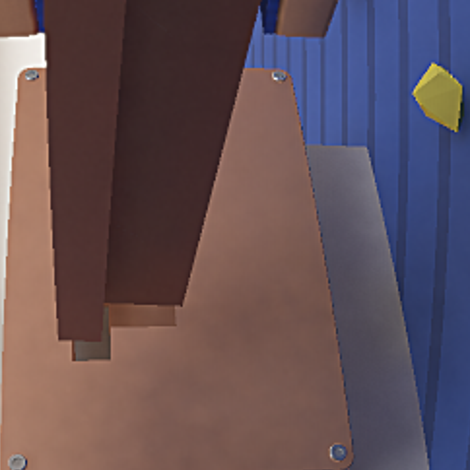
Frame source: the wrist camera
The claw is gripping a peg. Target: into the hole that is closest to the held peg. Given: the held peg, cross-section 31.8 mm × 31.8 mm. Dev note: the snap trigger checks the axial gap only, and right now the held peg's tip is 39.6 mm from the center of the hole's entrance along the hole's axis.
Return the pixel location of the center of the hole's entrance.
(123, 311)

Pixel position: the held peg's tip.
(122, 287)

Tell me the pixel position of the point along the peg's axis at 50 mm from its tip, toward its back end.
(134, 171)

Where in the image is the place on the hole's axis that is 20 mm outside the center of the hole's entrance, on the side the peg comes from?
(125, 281)

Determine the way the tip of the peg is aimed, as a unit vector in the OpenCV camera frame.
[-0.09, 0.40, 0.91]

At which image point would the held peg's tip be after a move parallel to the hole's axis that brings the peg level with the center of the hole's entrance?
(119, 347)

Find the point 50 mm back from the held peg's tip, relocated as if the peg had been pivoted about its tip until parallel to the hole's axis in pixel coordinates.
(126, 174)

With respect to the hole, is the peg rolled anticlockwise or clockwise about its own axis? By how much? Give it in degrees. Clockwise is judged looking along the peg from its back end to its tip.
clockwise, 3 degrees

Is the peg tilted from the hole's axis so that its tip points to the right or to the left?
left

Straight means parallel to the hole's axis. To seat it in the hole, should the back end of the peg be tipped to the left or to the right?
left

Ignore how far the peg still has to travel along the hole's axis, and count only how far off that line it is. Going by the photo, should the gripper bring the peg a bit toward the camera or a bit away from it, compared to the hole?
A bit away from the camera, 12.3 mm.

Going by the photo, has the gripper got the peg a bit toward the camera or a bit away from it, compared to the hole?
A bit toward the camera, 12.3 mm.
